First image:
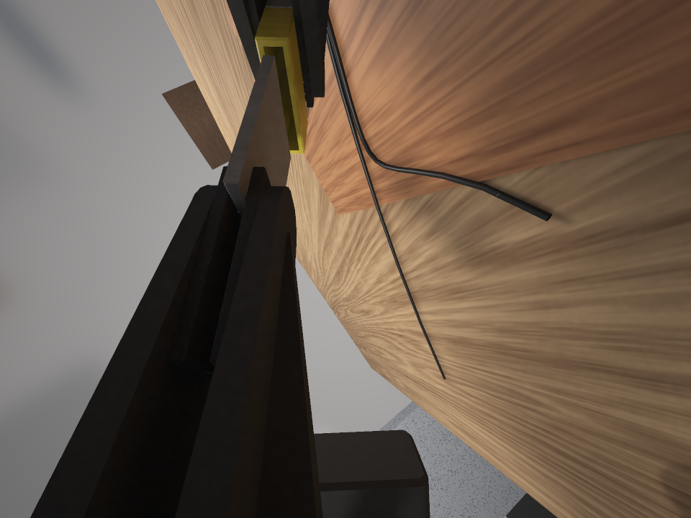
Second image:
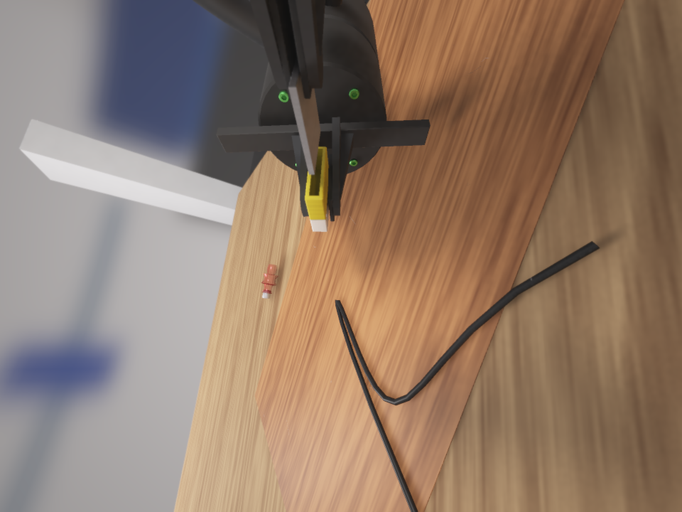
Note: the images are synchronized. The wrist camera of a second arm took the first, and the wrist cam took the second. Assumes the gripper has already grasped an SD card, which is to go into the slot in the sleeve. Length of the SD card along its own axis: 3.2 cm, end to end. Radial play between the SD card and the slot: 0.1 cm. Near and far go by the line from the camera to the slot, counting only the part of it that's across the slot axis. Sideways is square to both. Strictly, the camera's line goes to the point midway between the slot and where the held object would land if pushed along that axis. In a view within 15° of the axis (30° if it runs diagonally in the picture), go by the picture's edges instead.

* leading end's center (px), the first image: (279, 114)
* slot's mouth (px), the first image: (284, 107)
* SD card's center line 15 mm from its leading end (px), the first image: (269, 161)
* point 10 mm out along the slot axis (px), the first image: (279, 134)
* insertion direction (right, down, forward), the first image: [0.00, -0.89, 0.47]
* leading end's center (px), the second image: (315, 152)
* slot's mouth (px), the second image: (316, 171)
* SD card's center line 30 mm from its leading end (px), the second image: (299, 68)
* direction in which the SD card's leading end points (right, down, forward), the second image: [0.06, 0.45, 0.89]
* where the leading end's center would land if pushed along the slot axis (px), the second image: (317, 165)
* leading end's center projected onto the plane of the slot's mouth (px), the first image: (283, 95)

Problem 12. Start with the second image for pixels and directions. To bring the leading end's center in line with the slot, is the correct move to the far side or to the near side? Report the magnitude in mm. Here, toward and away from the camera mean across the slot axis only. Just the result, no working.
near side, 3 mm

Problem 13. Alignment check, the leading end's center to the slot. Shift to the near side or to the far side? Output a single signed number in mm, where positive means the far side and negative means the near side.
-3

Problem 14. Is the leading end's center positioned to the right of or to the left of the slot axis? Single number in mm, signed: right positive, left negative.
1

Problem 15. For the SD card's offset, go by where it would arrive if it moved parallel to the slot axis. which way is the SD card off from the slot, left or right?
right

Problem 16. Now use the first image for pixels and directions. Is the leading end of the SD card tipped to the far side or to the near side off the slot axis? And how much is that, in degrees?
near side, 0.6°
